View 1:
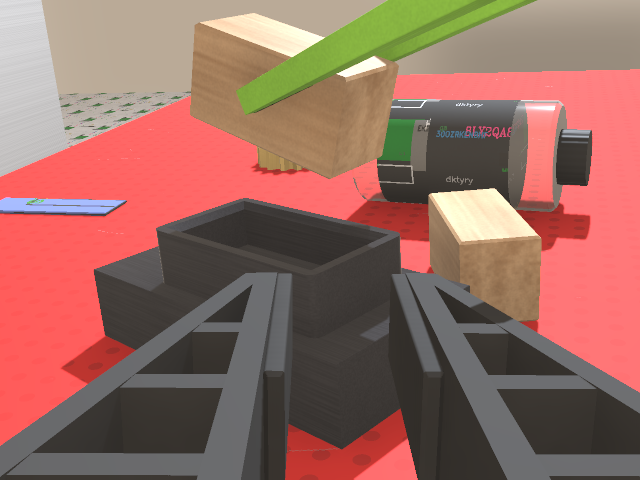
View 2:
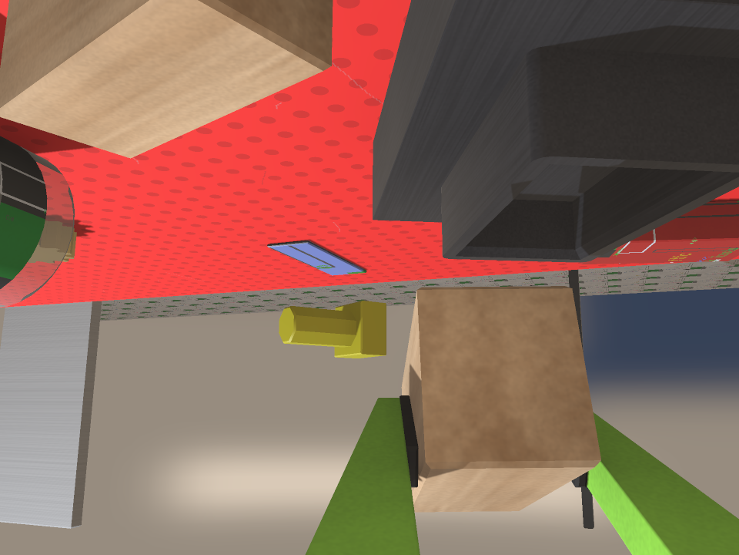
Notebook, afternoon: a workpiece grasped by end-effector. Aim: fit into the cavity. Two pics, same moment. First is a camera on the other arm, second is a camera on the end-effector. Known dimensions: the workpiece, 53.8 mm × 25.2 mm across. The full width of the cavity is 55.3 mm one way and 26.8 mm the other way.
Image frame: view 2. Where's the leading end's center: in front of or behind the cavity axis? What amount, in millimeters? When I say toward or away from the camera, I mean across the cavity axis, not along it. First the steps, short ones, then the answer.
View 2: leading end at (470, 343), cavity at (568, 223)
View 1: leading end at (284, 137), cavity at (273, 230)
Let g be the gap along the axis, d the offset away from view 2's camera, and s the offset to the right in view 2
s ≈ -19.8 mm
In view 2 it looks 22.2 mm out along the axis: 0.96 g + 0.27 d + 0.02 s = 22.2
In view 1 it looks 5.8 mm across the axis (right is positive): -0.88 d - 0.48 s = 5.8
Solving: g = 22.4 mm, d = 4.2 mm
So: behind, 4.2 mm

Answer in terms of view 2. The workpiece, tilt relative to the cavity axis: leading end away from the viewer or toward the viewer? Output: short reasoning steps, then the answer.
If it were straight, the workpiece would be seen about 85° from end-on
It's seen about 70° from end-on
Its tail end leans 85 - 70 = 15° toward the viewer, so its leading end points away from the viewer
So: away

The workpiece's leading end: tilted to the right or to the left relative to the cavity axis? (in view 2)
left

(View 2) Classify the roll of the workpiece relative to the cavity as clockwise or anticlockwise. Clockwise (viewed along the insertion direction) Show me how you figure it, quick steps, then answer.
Across its leading end, its midline runs from (411, 343) to (529, 342)
Matched to the cavity, that would run from (412, 341) to (527, 344)
So it's rolled about 6° anticlockwise
So: anticlockwise
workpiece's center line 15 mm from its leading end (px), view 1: (289, 89)
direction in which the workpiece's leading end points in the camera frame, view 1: [-0.13, 0.86, 0.50]
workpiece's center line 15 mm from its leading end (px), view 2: (477, 417)
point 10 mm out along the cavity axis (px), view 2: (571, 274)
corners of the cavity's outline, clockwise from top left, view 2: (465, 254), (557, 169), (725, 176), (575, 257)
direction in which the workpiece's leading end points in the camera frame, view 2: [-0.01, -0.89, 0.45]
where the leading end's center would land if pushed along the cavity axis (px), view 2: (467, 235)
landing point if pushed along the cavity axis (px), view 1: (289, 208)

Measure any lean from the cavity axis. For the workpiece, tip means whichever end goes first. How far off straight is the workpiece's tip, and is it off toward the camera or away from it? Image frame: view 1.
11°, away from the camera

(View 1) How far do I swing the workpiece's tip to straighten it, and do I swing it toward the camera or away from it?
11°, toward the camera
